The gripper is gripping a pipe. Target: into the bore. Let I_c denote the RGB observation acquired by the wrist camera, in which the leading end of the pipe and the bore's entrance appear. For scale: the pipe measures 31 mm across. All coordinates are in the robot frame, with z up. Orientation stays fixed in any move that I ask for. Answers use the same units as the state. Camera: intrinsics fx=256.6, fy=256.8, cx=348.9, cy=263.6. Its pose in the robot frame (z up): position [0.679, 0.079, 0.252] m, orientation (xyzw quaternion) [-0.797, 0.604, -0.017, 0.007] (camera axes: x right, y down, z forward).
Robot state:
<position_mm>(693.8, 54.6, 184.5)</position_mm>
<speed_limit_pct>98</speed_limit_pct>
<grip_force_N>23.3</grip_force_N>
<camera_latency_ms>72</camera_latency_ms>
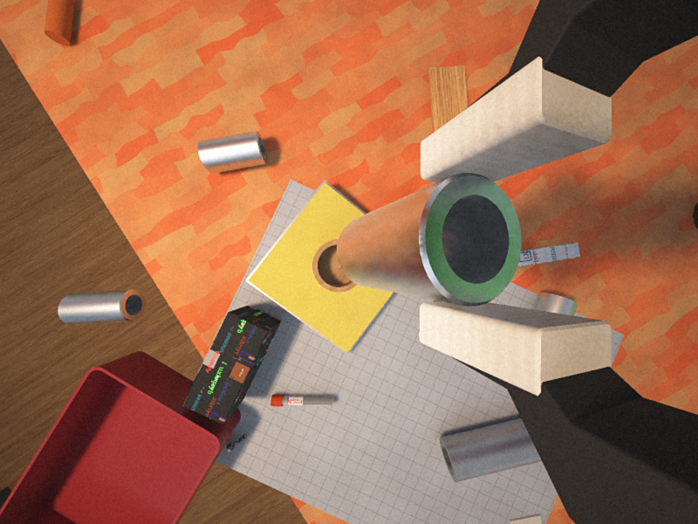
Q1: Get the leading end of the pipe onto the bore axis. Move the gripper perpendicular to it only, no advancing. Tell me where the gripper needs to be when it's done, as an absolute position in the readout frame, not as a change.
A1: (682.2, 60.1, 184.6)
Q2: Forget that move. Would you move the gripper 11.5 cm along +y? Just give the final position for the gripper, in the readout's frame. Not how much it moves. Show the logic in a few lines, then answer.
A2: Now at (693.8, 54.6, 184.5)
Move by (0.0, 115.0, 0.0)
x: 693.8 + 0.0 = 693.8
y: 54.6 + 115.0 = 169.6
z: 184.5 + 0.0 = 184.5
Answer: (693.8, 169.6, 184.5)
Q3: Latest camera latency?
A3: 72 ms
